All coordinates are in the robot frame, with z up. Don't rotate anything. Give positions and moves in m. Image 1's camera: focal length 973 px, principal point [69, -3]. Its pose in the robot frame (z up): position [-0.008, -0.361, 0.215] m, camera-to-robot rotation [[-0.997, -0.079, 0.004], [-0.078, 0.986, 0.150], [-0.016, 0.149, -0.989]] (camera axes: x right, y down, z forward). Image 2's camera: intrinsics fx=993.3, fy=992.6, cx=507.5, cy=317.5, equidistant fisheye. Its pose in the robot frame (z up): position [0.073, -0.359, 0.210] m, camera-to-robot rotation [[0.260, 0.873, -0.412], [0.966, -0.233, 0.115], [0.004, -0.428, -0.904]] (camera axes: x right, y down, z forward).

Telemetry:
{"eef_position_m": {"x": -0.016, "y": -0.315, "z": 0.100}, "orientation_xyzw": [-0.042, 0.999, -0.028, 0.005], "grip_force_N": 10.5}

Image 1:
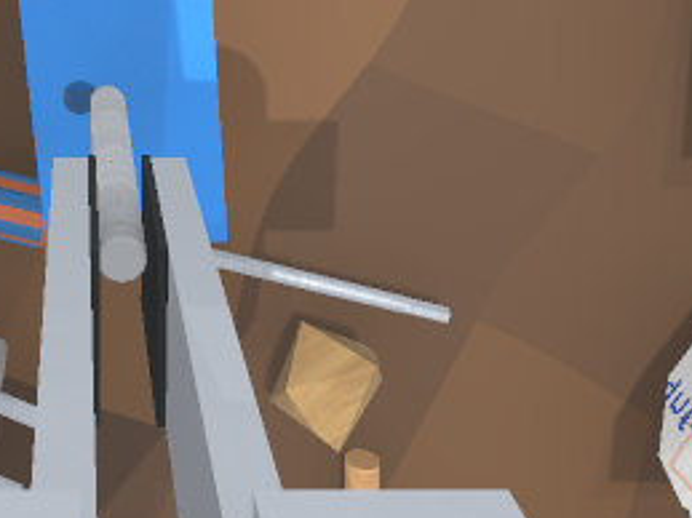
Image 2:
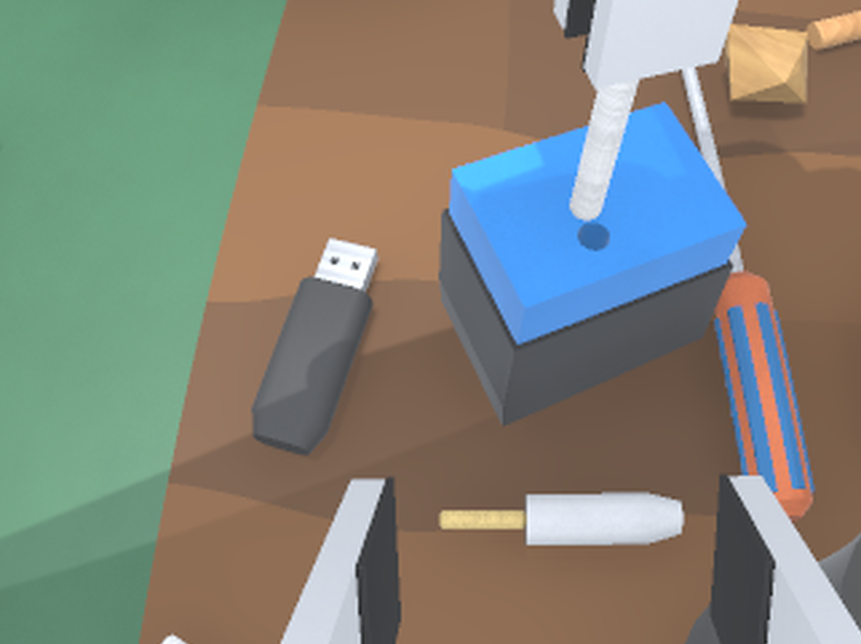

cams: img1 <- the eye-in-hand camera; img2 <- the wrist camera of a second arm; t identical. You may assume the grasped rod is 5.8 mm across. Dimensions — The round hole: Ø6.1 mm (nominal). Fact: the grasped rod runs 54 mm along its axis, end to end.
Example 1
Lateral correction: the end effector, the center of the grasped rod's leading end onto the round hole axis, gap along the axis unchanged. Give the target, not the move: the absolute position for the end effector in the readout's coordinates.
{"x": -0.011, "y": -0.314, "z": 0.100}

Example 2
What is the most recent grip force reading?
10.5 N
